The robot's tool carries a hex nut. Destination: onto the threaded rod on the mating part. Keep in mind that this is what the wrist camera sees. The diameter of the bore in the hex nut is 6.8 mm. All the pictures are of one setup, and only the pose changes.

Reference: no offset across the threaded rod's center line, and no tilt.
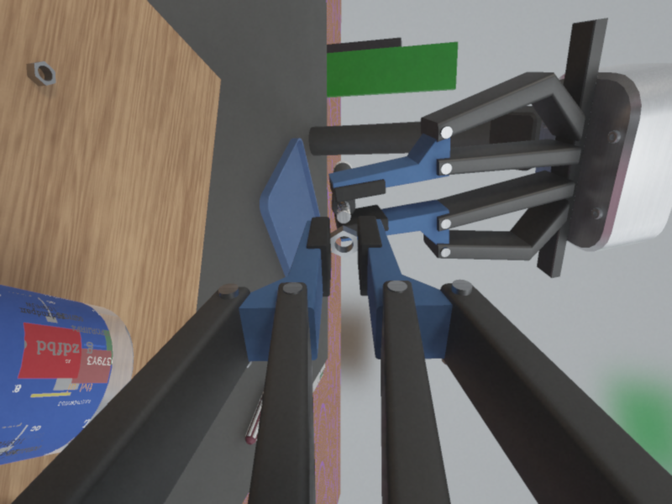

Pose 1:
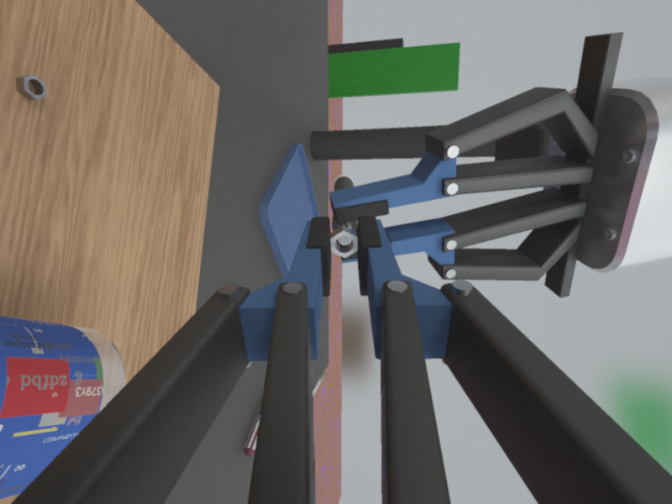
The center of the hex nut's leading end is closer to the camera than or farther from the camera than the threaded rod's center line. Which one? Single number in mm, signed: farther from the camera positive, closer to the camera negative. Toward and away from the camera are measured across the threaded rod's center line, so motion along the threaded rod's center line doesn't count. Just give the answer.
-5
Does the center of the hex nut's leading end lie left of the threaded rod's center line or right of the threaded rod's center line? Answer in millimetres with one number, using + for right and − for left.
0
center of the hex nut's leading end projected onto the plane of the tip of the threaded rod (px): (343, 227)

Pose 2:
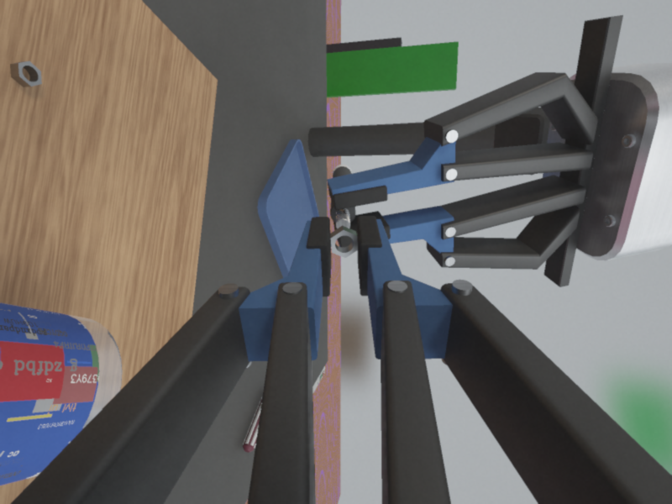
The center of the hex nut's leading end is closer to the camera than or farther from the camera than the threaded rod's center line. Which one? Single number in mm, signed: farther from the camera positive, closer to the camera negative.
0
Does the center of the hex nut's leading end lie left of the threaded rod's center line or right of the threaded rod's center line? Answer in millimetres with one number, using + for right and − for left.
0
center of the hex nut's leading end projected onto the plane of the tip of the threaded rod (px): (343, 226)

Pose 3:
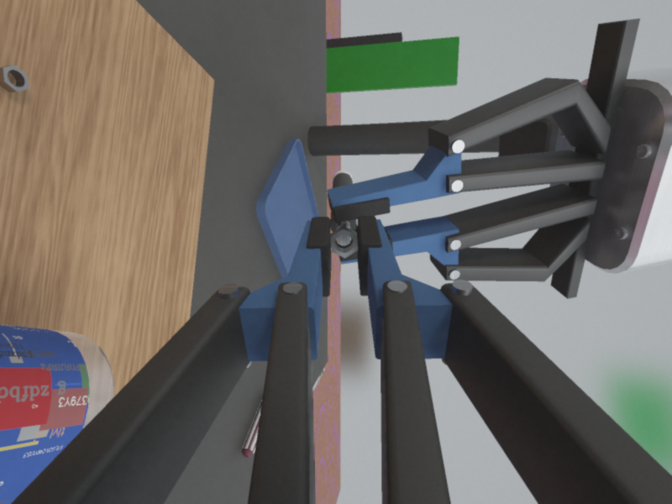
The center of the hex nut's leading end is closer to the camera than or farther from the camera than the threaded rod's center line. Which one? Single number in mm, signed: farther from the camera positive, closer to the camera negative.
-2
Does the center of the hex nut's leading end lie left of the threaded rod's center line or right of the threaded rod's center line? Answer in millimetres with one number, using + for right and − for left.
0
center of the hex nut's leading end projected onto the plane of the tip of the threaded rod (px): (343, 235)
